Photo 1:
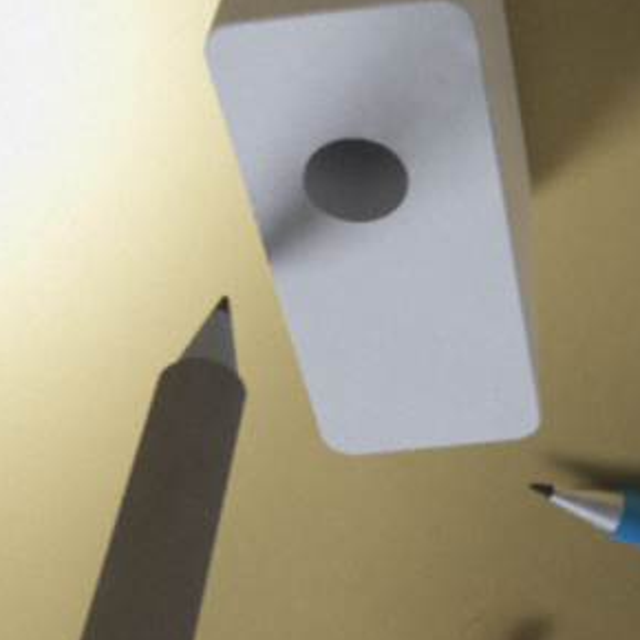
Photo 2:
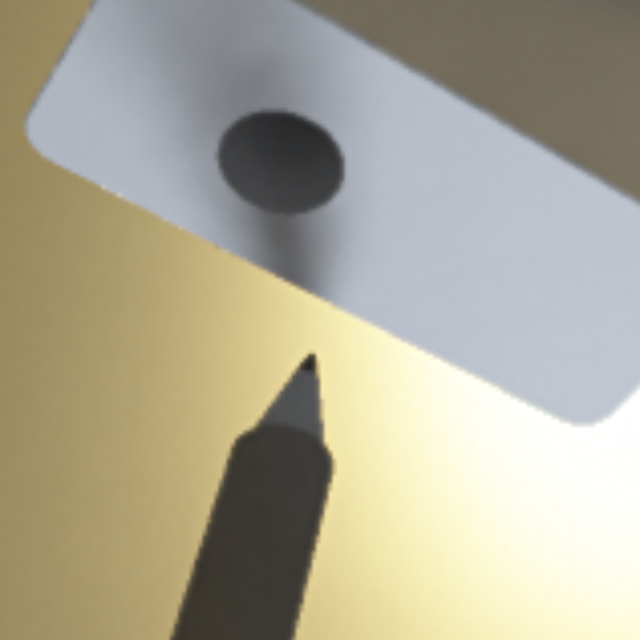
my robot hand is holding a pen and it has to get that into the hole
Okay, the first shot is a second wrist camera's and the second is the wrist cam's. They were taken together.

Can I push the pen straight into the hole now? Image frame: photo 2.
Not yet. Move the pen 8.4 mm left and 22.7 mm towards the camera. Then slide it straight in.
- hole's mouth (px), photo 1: (356, 181)
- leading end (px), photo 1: (225, 298)
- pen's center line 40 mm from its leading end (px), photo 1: (157, 564)
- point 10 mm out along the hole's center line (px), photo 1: (348, 234)
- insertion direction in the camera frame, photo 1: [0.00, -0.58, 0.81]
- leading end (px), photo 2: (311, 356)
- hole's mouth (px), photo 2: (281, 163)
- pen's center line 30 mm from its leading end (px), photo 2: (251, 571)
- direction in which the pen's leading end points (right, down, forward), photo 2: [0.01, -0.58, 0.82]
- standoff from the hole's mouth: 1.5 mm
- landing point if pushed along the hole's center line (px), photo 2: (314, 346)
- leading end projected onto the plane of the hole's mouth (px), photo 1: (227, 289)

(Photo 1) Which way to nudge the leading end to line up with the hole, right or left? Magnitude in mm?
right, 12.7 mm

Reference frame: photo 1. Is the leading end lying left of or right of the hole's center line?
left

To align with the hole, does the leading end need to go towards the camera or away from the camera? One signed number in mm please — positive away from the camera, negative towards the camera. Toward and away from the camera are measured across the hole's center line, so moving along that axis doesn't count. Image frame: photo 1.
-20.6

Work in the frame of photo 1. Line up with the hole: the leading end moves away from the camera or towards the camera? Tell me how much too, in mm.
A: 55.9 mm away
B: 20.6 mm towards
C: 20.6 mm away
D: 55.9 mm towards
B
